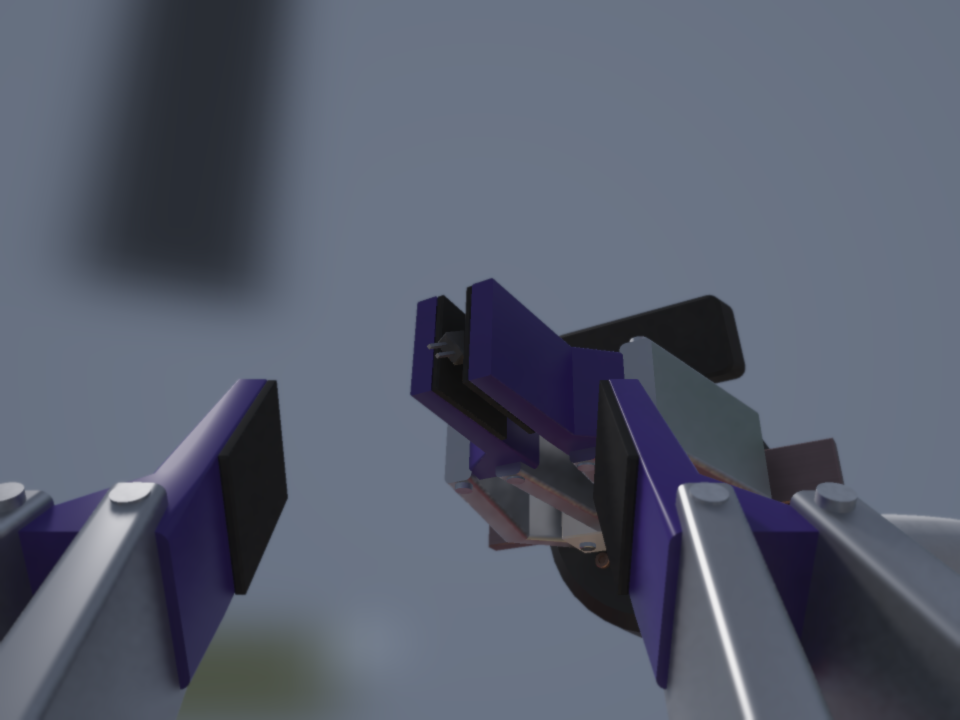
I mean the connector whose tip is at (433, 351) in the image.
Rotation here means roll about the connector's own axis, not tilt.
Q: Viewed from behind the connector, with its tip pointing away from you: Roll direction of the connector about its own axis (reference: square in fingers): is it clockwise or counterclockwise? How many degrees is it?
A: Clockwise, 31°
